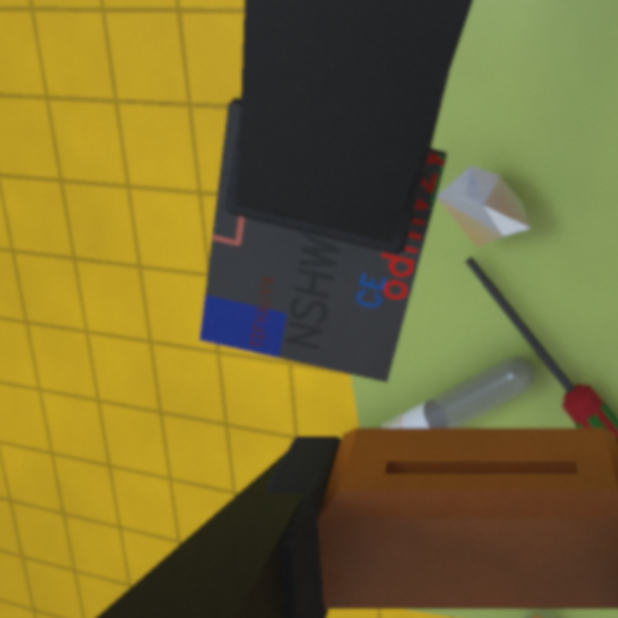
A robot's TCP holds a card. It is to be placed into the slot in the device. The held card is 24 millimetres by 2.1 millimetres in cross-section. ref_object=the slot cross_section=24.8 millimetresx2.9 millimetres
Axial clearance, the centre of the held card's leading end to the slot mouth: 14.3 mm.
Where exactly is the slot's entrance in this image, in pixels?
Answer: (481, 467)
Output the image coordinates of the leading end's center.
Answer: (296, 357)
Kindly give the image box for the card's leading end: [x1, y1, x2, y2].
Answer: [199, 331, 389, 383]
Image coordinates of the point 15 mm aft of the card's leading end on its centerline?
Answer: (315, 258)
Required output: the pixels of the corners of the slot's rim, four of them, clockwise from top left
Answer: (386, 461), (575, 461), (578, 474), (384, 474)
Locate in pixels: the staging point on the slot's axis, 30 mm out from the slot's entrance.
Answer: (481, 247)
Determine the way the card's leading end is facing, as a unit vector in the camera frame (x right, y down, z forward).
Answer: [-0.26, 0.85, 0.47]
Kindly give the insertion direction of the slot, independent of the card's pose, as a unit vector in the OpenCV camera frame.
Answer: [0.00, 0.95, 0.31]
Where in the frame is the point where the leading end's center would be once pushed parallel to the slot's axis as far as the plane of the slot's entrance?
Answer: (303, 455)
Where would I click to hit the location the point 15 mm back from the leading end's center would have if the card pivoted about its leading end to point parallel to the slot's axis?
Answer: (287, 245)
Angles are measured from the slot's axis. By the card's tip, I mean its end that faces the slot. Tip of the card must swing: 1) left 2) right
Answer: 2
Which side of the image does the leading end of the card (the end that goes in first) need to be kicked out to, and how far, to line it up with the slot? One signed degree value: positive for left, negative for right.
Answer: -13°
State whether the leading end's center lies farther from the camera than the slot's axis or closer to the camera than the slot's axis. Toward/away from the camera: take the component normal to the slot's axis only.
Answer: farther
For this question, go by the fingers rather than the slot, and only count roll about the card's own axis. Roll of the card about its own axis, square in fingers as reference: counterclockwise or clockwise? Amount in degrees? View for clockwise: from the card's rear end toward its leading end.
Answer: counterclockwise, 1°
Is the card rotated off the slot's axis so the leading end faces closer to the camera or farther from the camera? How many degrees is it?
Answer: farther, 12°
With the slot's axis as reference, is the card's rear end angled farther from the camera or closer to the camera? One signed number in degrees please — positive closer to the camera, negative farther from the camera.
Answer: 12
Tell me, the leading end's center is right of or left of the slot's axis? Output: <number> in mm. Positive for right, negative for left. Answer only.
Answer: -23.1
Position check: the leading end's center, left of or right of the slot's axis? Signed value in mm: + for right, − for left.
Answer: -23.1
